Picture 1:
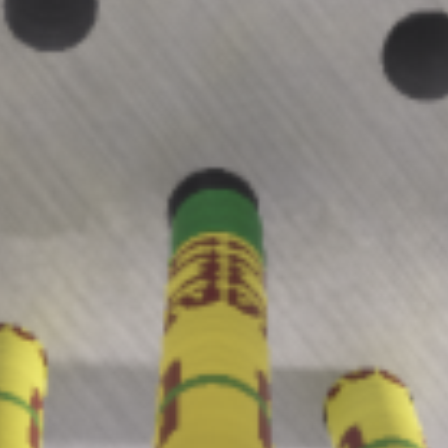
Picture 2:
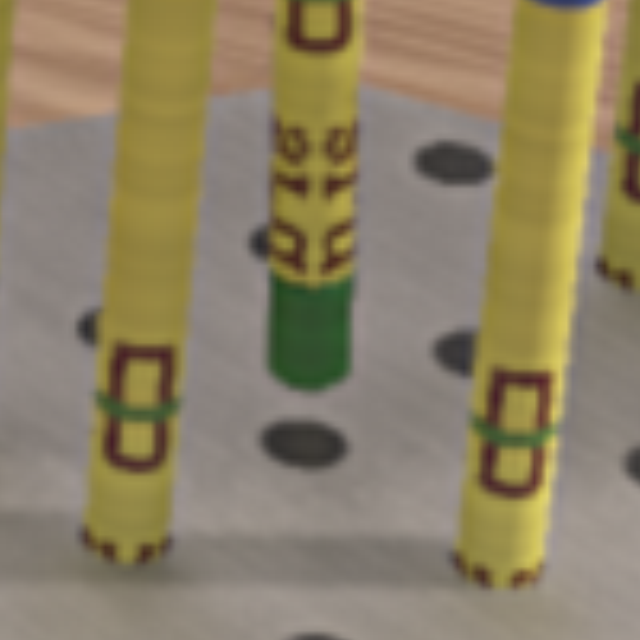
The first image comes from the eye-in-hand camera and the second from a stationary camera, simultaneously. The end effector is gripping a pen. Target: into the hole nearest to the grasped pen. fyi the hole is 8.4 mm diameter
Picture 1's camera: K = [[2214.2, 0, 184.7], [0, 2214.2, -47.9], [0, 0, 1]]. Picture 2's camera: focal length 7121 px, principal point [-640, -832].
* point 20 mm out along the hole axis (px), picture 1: [226, 288]
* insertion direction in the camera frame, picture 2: [-0.03, 0.91, 0.41]
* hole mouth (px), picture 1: [212, 212]
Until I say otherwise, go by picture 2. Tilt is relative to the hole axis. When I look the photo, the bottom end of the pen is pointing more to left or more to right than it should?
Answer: right
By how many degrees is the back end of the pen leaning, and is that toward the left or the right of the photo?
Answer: 3.5°, toward the left.
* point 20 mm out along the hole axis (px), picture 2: [321, 263]
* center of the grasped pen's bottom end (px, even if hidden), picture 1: [217, 229]
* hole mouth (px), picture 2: [304, 443]
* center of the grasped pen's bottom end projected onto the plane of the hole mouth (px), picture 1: [212, 204]
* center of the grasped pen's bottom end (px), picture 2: [308, 374]
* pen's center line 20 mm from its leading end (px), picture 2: [313, 193]
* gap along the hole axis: 7.1 mm
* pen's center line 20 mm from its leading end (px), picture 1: [215, 310]
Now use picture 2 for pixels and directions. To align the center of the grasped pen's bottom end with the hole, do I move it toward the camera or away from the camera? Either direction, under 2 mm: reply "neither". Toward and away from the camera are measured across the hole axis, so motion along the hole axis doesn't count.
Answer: neither
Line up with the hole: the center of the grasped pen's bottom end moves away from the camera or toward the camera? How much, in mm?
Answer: 0.8 mm toward
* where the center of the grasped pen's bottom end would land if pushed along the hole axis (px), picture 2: [302, 438]
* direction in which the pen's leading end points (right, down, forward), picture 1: [0.02, -0.19, 0.98]
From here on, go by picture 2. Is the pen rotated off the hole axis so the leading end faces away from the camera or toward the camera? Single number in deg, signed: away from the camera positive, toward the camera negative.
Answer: +0.9
